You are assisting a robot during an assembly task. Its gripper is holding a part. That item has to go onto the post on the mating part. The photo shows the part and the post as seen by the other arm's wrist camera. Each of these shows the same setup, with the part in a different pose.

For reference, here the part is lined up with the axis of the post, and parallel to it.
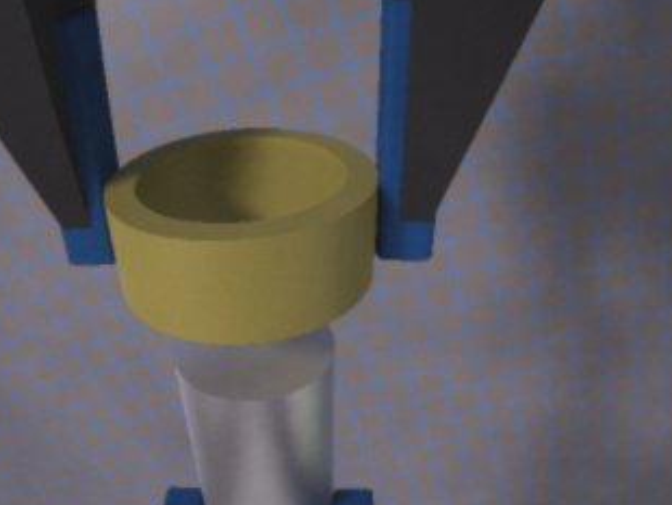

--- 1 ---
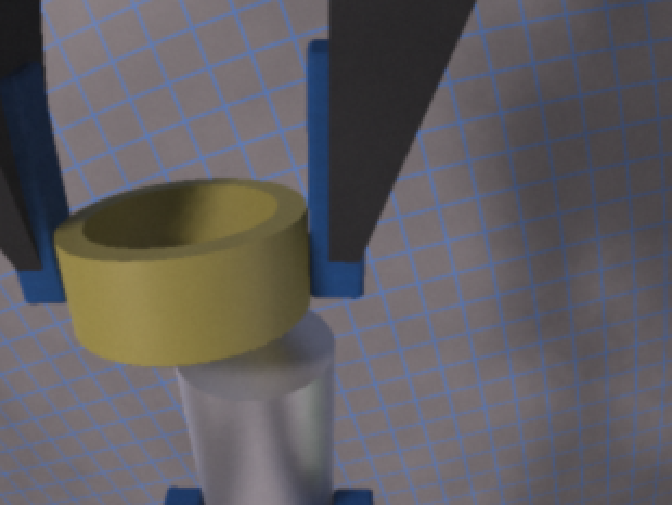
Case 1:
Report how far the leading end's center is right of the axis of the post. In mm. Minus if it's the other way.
-7.7

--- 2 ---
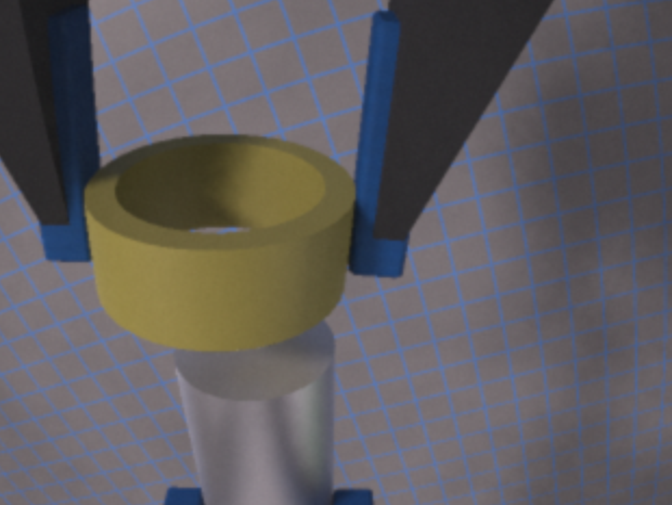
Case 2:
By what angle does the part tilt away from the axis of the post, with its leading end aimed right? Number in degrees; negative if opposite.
-4
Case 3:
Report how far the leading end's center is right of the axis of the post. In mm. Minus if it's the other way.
-3.4

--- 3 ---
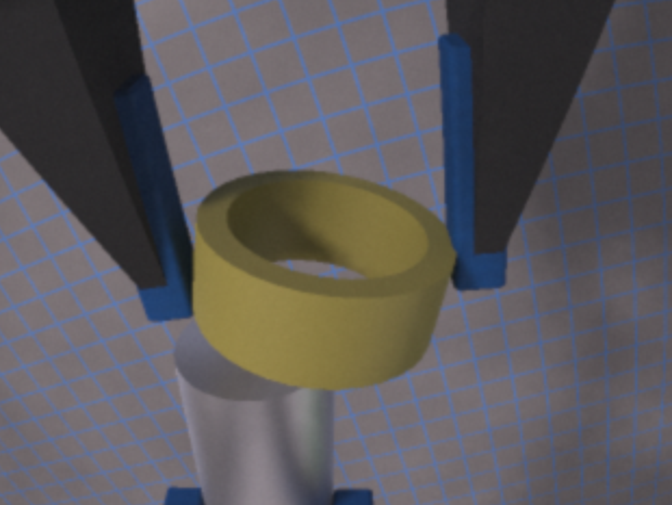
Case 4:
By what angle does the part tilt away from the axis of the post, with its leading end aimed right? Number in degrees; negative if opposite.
-8
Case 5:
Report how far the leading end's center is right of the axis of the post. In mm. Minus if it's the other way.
8.2
